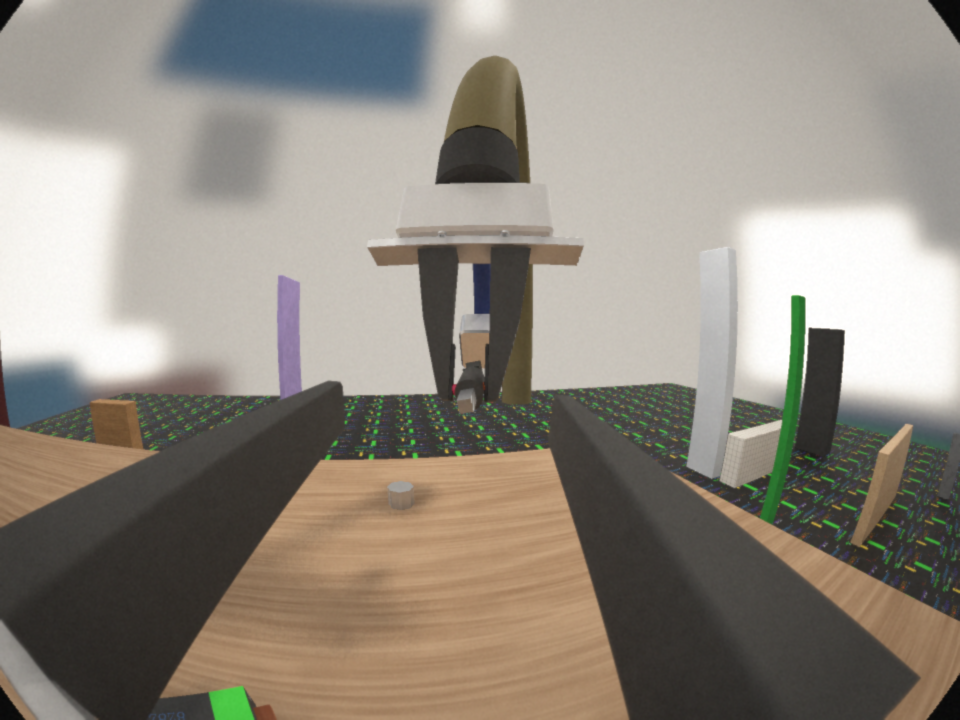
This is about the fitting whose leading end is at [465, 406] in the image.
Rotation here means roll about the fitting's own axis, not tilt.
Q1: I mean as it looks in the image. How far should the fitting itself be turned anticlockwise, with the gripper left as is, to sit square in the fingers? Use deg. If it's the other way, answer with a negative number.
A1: -11

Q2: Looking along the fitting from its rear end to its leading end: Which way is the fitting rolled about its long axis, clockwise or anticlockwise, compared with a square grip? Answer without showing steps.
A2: clockwise
